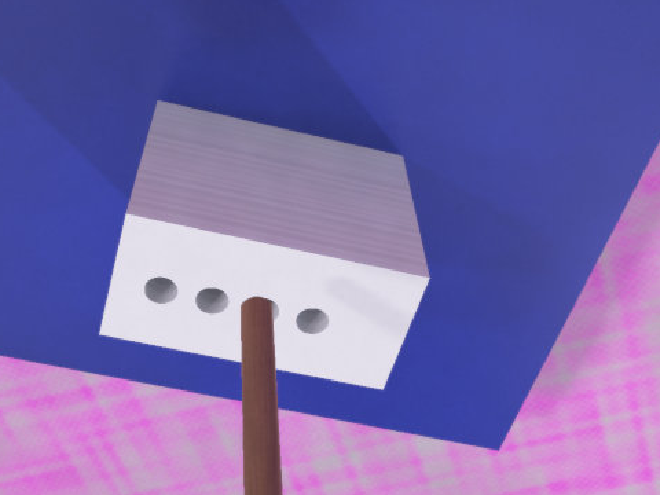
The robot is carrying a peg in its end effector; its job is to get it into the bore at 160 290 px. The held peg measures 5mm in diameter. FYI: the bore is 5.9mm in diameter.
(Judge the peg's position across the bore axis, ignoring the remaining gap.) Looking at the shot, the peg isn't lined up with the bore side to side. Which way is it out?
Right

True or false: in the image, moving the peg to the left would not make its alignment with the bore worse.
True

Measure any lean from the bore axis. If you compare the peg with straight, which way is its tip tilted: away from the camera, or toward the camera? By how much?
Toward the camera, 10.3 degrees

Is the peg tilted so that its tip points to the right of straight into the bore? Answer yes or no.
no

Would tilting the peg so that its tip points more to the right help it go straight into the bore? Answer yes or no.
yes

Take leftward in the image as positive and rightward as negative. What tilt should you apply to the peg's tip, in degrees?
-4.8°

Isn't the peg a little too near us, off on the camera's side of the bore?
Yes

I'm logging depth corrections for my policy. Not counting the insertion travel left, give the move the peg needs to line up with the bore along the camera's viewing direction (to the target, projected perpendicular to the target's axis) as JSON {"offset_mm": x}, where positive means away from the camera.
{"offset_mm": 12}
